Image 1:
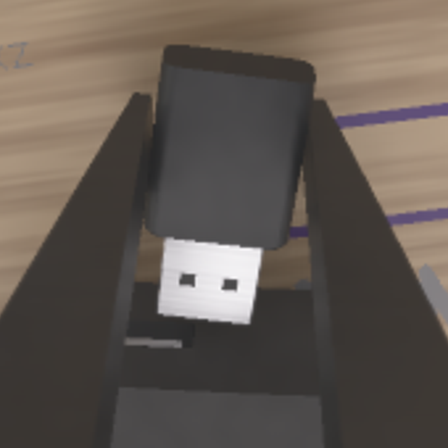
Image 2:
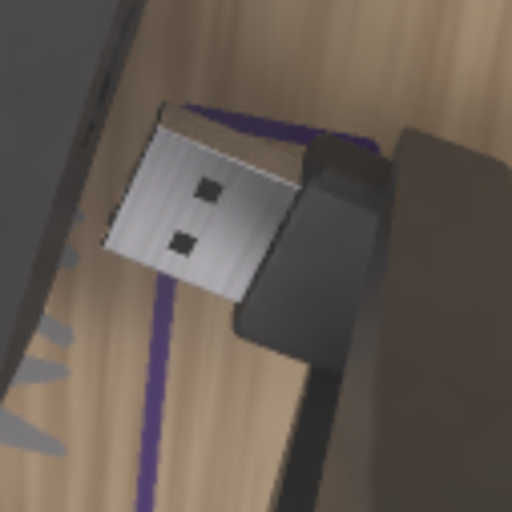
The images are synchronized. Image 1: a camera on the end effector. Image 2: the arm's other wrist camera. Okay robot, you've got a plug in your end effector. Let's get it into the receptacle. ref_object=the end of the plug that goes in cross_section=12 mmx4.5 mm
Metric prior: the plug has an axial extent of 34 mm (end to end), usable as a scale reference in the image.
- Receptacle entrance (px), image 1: (145, 333)
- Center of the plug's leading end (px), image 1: (203, 310)
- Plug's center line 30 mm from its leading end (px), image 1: (235, 92)
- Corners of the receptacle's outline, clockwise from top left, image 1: (99, 318), (195, 323), (193, 348), (94, 343)
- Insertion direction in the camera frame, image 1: [-0.04, 0.85, 0.52]
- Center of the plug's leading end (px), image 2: (130, 173)
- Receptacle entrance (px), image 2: (108, 75)
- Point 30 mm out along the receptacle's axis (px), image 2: (481, 219)
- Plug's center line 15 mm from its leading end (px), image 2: (308, 247)
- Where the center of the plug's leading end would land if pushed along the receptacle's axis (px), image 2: (83, 154)
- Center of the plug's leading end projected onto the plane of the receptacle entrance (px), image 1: (202, 334)
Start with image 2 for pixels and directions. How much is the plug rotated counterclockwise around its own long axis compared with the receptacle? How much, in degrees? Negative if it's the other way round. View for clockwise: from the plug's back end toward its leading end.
0.0
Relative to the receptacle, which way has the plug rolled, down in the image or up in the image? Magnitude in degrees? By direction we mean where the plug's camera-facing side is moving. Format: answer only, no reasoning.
0.0 degrees
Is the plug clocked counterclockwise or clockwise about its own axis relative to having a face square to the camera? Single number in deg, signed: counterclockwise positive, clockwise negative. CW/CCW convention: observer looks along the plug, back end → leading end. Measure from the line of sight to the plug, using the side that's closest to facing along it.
31.3
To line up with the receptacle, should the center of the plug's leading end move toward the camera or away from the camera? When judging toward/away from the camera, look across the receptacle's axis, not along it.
Toward
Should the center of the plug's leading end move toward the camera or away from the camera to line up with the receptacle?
Toward
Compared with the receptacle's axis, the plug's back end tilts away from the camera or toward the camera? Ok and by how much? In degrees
Away, 6.5 degrees
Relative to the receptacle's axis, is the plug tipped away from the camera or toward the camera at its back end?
Away
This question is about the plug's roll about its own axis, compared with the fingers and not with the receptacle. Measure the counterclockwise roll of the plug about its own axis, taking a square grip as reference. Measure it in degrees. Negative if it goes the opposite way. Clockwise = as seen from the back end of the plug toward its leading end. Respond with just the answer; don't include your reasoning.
0.3
